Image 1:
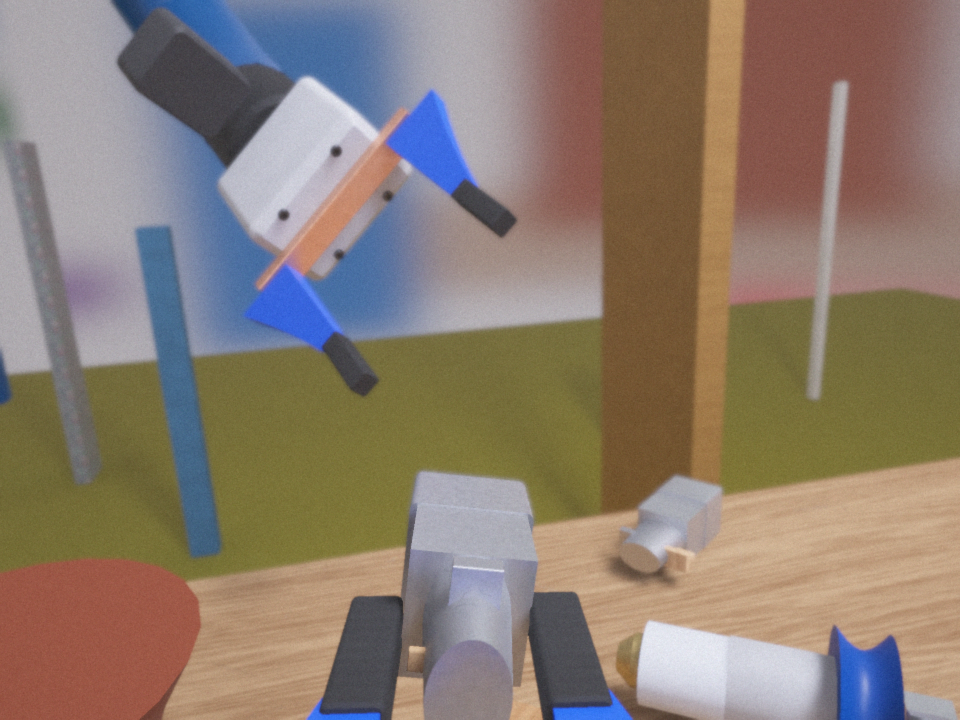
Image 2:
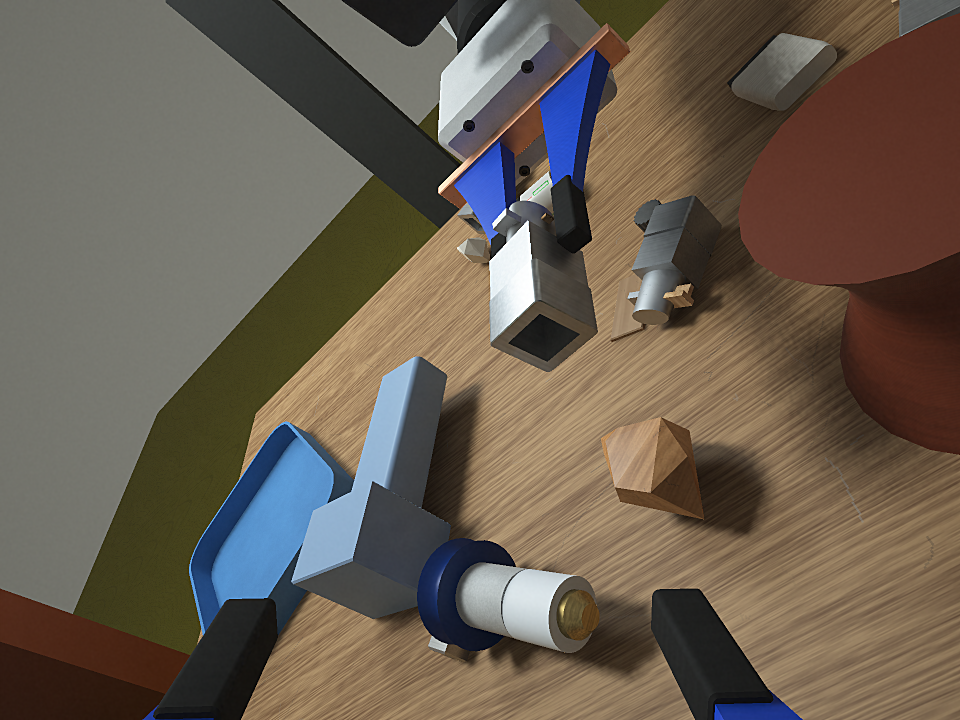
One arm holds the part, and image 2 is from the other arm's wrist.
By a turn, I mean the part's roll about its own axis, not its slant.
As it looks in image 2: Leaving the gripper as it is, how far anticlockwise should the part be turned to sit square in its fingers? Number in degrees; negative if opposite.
-7
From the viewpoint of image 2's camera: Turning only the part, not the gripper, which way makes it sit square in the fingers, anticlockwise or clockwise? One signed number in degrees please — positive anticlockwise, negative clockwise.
-7
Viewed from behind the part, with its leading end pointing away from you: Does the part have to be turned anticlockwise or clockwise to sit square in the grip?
Anticlockwise
